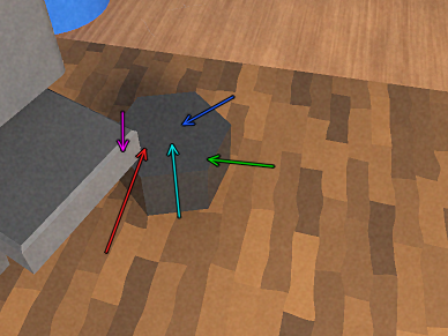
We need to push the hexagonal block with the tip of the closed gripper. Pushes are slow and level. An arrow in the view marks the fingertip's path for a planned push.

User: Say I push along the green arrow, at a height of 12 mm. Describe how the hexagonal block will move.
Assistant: It slides along with almost no turn.
